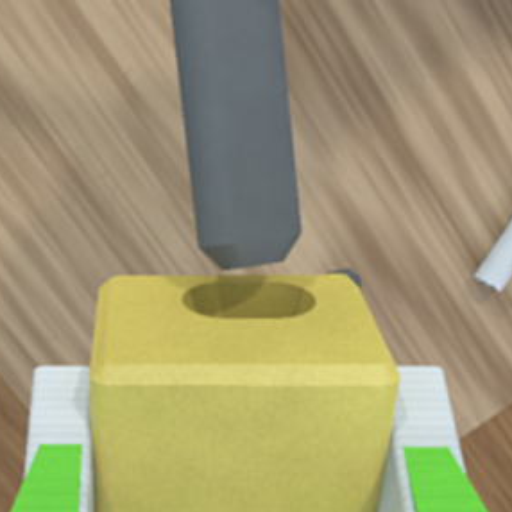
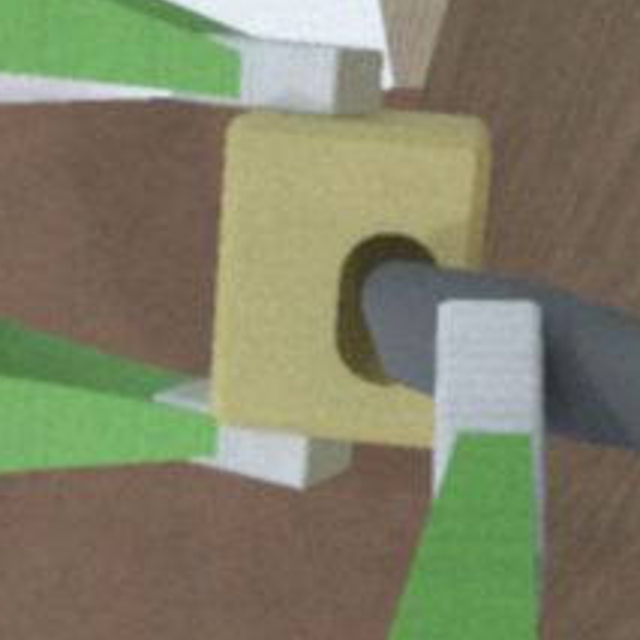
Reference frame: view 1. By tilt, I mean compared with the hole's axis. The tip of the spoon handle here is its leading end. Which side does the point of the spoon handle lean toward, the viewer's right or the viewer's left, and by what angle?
The viewer's right, 10.0°
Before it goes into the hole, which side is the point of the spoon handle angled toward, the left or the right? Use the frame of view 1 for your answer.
It's angled toward the right.
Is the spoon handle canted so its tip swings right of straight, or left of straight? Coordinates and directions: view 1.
Right
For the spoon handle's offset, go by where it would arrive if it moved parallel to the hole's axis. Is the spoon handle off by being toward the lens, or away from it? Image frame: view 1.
Away from the lens, 1.5 mm.
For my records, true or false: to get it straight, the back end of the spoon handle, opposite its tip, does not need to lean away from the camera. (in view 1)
True
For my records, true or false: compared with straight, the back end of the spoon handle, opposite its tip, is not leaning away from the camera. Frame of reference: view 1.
False
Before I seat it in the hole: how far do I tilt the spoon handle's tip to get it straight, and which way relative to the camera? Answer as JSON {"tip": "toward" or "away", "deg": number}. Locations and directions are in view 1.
{"tip": "away", "deg": 21.0}
